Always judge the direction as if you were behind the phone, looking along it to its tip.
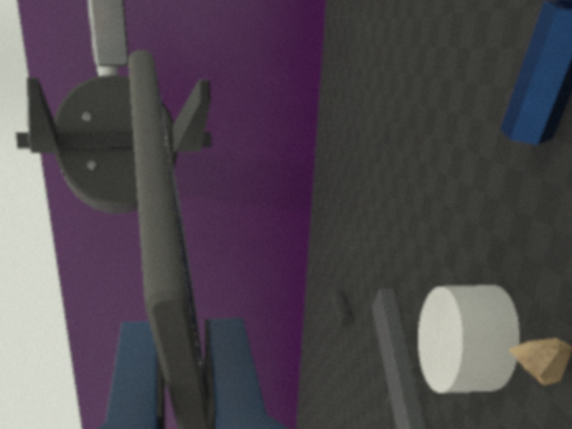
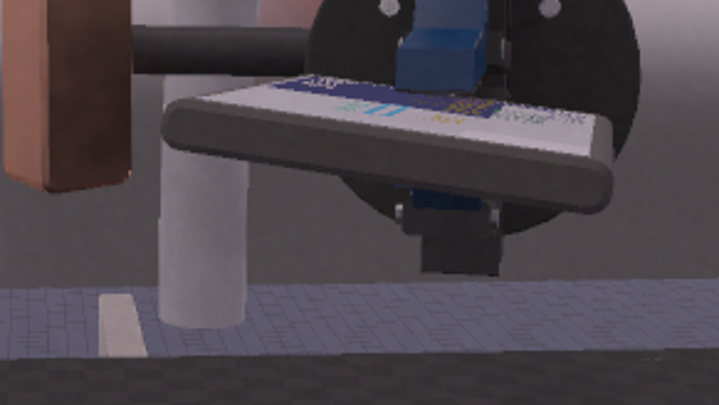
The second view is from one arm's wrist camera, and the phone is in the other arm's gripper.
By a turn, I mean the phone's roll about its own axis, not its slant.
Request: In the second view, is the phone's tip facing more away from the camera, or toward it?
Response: toward
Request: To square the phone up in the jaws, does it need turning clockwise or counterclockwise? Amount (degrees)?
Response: clockwise, 7°
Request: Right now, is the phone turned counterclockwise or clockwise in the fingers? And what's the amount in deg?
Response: counterclockwise, 7°
